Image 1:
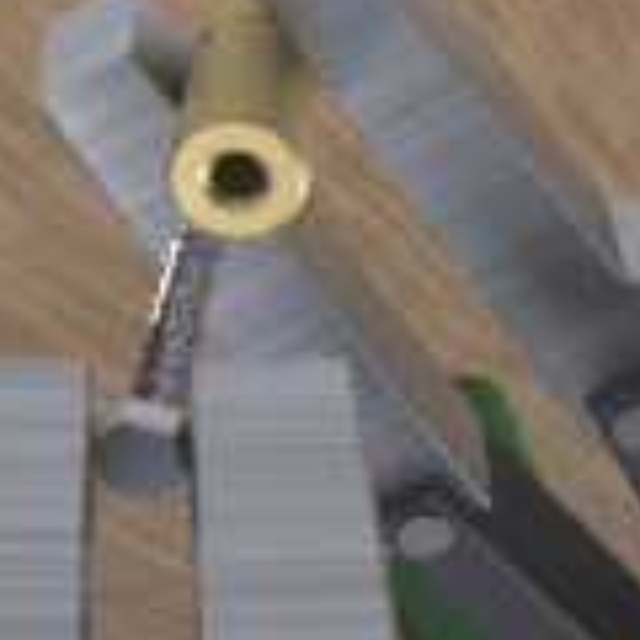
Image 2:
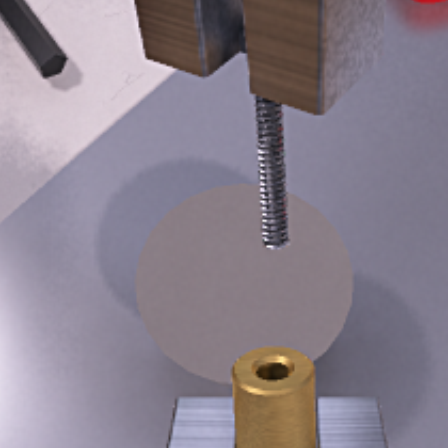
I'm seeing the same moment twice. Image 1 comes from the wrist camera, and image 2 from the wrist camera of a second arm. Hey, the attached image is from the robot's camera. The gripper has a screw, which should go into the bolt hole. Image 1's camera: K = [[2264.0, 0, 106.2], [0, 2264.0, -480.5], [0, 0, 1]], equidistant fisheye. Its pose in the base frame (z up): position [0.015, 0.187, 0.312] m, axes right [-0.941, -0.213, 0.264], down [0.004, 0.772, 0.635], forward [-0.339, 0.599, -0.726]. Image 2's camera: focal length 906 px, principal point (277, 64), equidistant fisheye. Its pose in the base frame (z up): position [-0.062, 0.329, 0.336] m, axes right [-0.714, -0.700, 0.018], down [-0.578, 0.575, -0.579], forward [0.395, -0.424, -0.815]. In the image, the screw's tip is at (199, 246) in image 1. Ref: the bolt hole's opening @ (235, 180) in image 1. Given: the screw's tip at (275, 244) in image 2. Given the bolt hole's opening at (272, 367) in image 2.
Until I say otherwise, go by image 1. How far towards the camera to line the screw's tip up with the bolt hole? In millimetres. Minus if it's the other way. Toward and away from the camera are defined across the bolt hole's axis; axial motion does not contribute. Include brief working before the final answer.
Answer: Image 1: tip at (199, 246), bolt hole at (235, 180)
Image 2: tip at (275, 244), bolt hole at (272, 367)
Let g be the gap along the axis, d the offset away from image 1's camera, and s the offset to the right in image 1
s ≈ -1.5 mm
In image 1 it looks 4.4 mm out along the axis: 0.47 g + 0.88 d + 0.01 s = 4.4
In image 2 it looks 13.4 mm out along the axis: 0.81 g - 0.42 d - 0.41 s = 13.4
Solving: g = 14.4 mm, d = -2.7 mm
=> -2.7
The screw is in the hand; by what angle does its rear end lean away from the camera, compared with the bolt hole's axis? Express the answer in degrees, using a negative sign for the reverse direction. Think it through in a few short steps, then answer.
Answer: If it were straight, the screw would be seen about 30° from end-on
It's seen about 29° from end-on
Its rear end leans 30 - 29 = 1° closer to the camera, so its tip points farther from the camera
=> -1
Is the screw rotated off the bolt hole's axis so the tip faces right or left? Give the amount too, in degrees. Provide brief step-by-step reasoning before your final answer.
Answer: Tip at (199, 246)
20 mm back along its center line: (150, 422)
If it were straight, that would be at (161, 427)
The difference has a component of 11.6 px left
At about 19.0 px/mm, that's 11.6 / 19.0 = 0.6 mm
Its rear end leans asin(0.6 / 20) = 2° that way, so its tip points right
=> 2° right
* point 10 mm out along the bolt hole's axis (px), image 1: (222, 252)
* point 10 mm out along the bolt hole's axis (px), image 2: (270, 293)
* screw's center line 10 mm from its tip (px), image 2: (271, 158)
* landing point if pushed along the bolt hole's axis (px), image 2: (279, 352)
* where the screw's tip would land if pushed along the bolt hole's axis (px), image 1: (220, 141)
